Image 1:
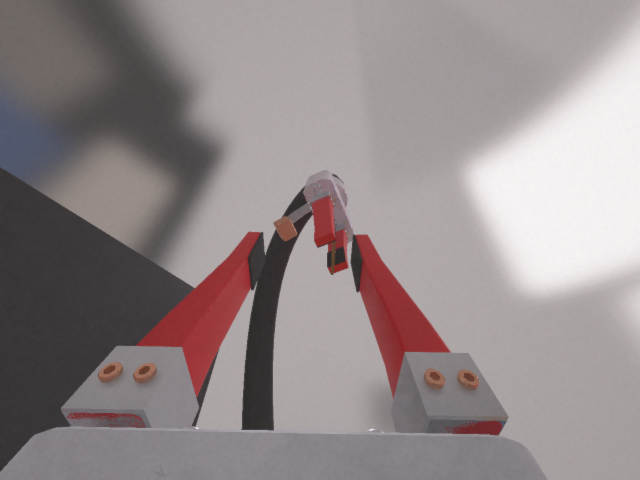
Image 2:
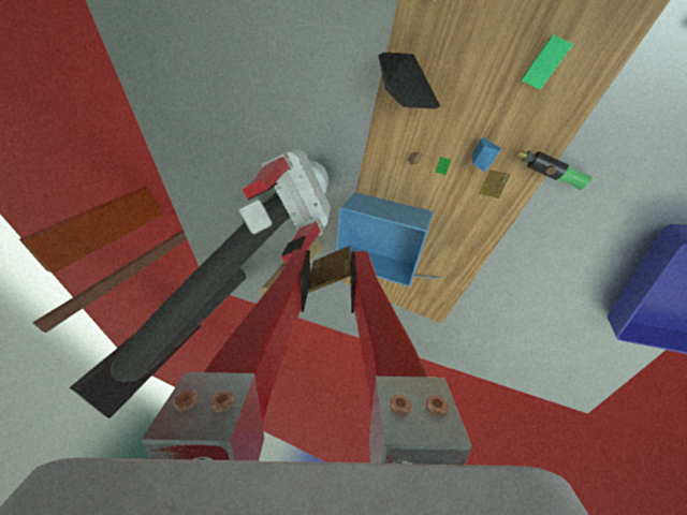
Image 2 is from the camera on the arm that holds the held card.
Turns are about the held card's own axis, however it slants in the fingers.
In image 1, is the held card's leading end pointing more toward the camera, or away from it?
Toward
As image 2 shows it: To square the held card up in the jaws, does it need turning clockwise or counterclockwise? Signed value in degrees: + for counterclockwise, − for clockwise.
-27
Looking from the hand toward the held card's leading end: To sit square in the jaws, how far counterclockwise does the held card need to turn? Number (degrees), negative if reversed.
-27
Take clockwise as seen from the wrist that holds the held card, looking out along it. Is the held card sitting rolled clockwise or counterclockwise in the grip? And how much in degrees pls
27 deg counterclockwise
